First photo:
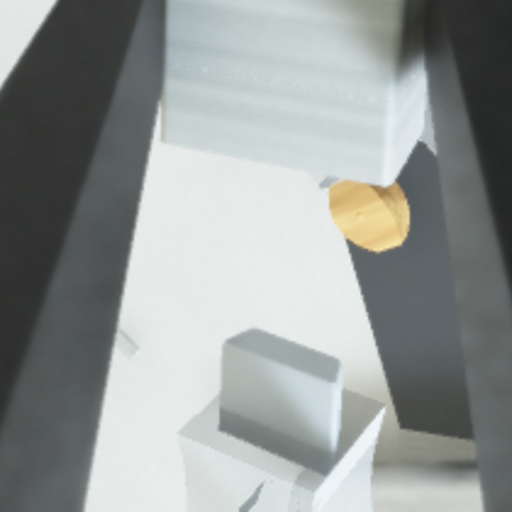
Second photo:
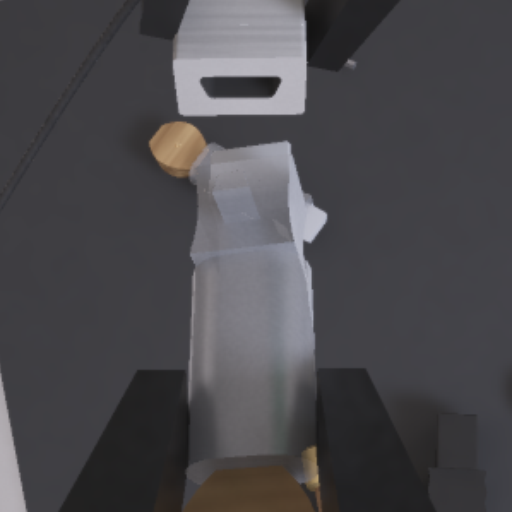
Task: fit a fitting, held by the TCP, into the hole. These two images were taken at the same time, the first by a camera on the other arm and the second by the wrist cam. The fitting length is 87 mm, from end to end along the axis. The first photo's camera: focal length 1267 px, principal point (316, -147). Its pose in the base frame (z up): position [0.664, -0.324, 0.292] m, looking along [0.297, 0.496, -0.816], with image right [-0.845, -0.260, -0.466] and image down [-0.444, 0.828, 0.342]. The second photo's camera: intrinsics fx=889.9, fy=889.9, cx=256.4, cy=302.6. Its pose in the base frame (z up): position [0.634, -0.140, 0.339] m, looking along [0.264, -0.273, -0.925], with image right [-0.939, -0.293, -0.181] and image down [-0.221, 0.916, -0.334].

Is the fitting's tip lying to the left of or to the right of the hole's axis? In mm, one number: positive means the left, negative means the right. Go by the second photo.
-2.3
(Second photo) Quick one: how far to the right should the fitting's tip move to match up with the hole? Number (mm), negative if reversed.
-2.3
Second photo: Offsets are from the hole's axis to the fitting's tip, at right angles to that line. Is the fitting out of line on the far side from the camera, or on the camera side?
On the camera side, 6.6 mm.
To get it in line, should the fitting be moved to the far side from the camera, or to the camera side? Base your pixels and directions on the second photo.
To the far side from the camera, 6.6 mm.
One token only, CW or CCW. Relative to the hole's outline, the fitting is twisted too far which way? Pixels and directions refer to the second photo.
CCW
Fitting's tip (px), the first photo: (287, 352)
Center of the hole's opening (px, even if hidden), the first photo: (294, 134)
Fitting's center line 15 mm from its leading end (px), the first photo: (281, 471)
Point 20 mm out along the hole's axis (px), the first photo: (286, 296)
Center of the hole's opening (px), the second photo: (240, 87)
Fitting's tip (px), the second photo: (252, 153)
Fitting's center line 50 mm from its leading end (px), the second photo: (252, 407)
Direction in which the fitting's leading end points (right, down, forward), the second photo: [0.00, -0.86, 0.50]
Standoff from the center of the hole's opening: 22.5 mm
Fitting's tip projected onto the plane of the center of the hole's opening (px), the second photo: (252, 63)
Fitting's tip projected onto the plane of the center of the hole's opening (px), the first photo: (296, 162)
